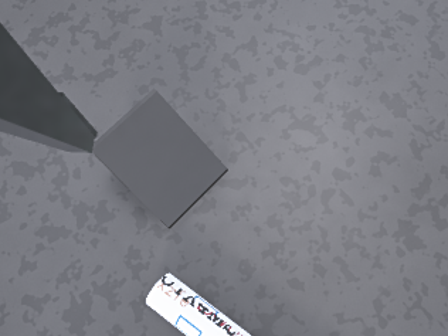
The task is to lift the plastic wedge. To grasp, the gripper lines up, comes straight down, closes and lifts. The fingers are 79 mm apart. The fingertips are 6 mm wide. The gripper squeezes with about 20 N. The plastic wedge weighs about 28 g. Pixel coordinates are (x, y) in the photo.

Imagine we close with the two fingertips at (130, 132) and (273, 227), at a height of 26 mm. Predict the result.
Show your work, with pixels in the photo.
Way in: a finger hits the plastic wedge at (125, 119).
Answer: A finger hits the plastic wedge on the way in.
